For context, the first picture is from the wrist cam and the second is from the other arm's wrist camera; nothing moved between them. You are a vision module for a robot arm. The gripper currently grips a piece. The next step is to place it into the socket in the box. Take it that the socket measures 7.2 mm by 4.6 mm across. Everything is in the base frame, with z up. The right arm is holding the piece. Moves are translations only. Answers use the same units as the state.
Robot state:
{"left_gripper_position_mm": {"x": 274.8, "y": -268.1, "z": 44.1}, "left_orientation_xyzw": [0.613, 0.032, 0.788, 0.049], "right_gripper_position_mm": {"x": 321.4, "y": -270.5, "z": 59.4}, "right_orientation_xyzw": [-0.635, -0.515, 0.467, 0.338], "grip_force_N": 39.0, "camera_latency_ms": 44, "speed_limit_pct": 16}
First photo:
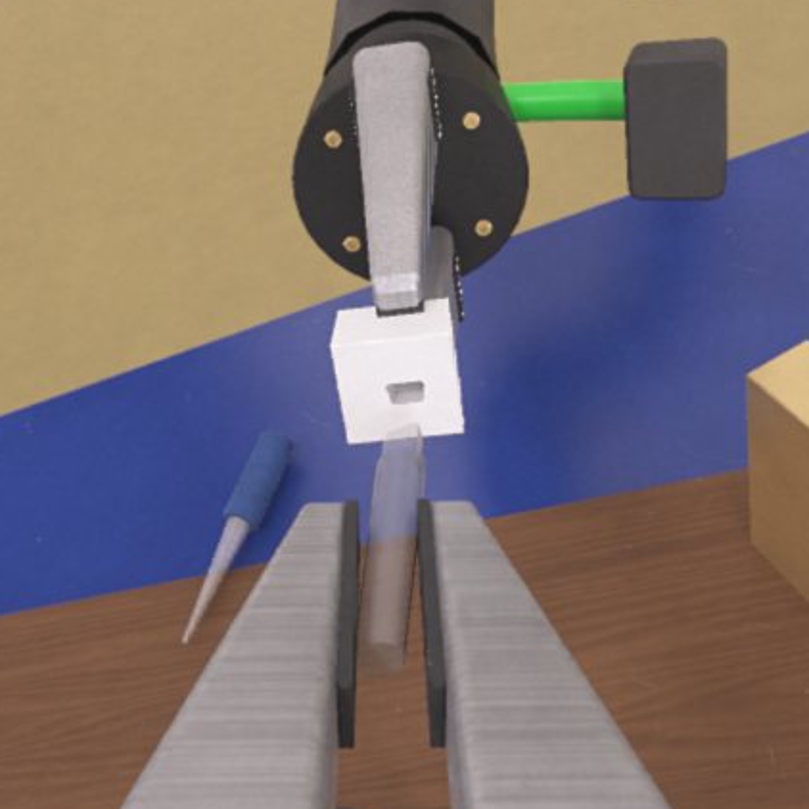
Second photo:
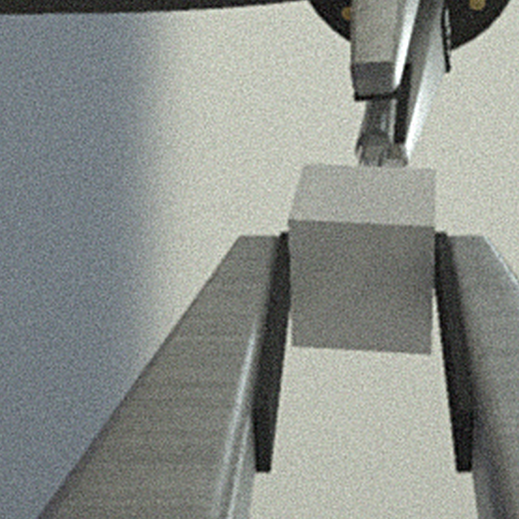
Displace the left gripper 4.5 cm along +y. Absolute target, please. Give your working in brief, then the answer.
Now at {"x": 274.8, "y": -268.1, "z": 44.1}
Move by {"x": 0.0, "y": 45.0, "z": 0.0}
x: 274.8 + 0.0 = 274.8
y: -268.1 + 45.0 = -223.1
z: 44.1 + 0.0 = 44.1
Answer: {"x": 274.8, "y": -223.1, "z": 44.1}
